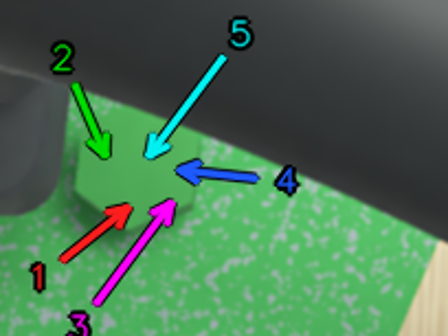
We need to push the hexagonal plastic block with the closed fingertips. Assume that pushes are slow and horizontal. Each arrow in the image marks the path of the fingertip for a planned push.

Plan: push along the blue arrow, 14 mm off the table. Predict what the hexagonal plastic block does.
It slides along with almost no turn.
